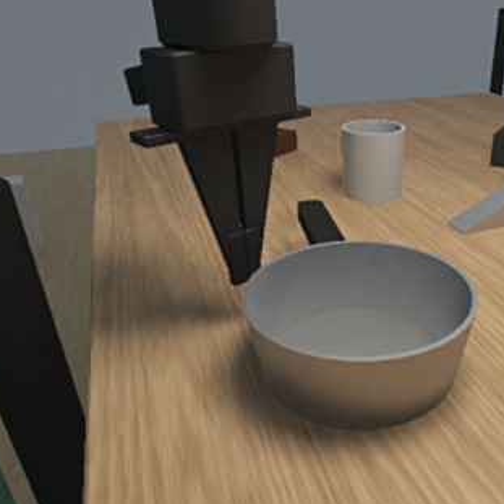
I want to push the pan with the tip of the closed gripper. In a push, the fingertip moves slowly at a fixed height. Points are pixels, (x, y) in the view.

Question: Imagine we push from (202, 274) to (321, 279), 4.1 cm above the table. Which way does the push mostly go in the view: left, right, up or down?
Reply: right

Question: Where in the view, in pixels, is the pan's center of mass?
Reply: (357, 330)

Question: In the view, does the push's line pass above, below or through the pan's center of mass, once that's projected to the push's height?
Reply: Above it

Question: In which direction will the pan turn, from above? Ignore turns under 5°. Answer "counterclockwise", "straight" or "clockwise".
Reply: clockwise
